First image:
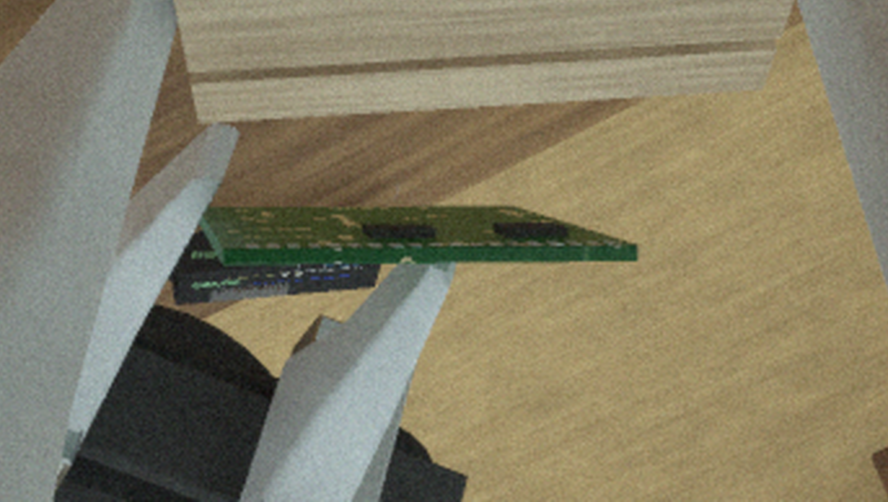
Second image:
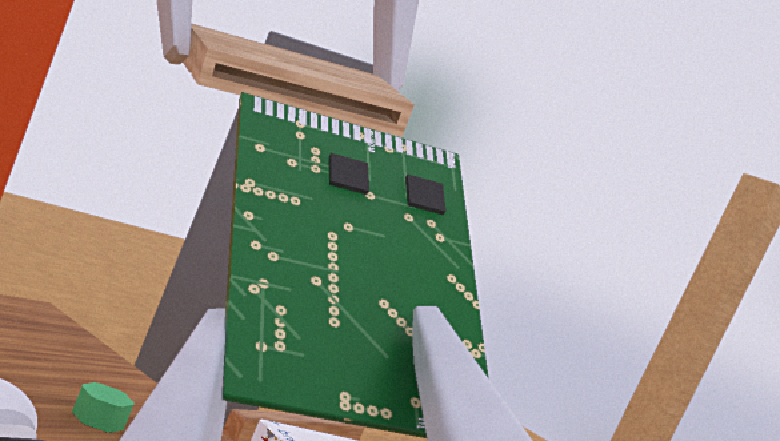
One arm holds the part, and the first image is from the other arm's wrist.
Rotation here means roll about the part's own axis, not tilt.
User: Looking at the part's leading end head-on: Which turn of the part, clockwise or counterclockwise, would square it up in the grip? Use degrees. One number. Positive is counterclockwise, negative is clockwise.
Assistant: -22
